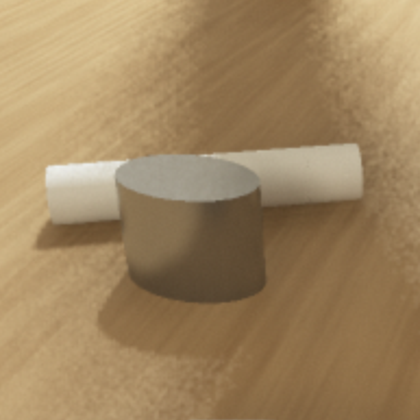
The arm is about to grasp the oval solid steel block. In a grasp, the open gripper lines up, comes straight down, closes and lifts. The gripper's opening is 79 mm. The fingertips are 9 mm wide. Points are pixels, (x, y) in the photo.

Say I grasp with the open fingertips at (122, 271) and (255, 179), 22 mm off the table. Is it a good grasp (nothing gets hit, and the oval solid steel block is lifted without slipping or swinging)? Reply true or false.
true
